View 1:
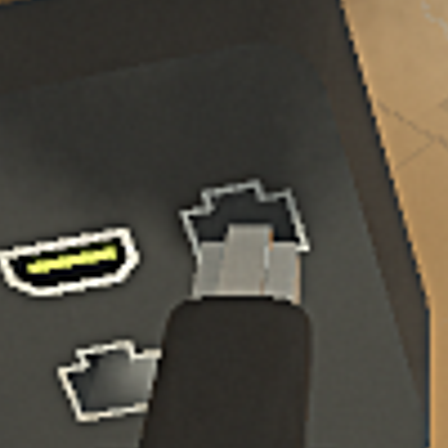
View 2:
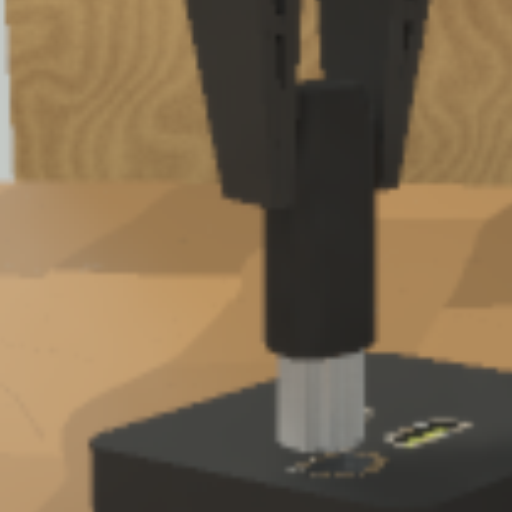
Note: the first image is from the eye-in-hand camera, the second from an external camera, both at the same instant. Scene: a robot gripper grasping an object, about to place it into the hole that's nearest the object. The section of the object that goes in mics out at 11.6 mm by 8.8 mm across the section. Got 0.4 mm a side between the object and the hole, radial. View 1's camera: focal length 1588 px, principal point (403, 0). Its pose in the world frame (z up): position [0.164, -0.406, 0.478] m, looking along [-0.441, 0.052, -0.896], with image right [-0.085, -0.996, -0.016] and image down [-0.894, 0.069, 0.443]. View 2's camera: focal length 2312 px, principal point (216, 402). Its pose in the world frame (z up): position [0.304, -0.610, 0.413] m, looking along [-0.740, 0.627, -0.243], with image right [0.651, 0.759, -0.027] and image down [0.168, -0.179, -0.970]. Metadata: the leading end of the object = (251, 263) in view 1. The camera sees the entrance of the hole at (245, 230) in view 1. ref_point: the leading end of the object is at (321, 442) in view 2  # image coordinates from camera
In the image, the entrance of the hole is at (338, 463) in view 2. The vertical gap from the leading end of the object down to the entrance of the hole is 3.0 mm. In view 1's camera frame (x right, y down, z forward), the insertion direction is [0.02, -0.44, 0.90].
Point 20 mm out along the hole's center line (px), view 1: (226, 333)
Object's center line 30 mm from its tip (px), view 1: (226, 426)
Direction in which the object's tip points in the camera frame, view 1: [0.00, -0.42, 0.91]
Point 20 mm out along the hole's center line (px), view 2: (336, 335)
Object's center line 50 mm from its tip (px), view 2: (318, 116)
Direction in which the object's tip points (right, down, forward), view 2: [0.02, 0.96, 0.27]
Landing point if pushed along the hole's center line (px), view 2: (322, 461)
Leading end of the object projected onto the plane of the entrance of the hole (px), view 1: (254, 249)
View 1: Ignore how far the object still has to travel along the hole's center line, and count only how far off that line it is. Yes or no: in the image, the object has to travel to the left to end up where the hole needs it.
Yes
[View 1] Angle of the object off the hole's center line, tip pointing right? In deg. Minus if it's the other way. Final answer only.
-1
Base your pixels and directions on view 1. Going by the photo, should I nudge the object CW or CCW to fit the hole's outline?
Nudge it 14° CCW.
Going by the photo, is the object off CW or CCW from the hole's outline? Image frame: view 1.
It's off 14° CW.
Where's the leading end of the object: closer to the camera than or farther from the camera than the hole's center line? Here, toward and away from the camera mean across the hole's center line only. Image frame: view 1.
Farther
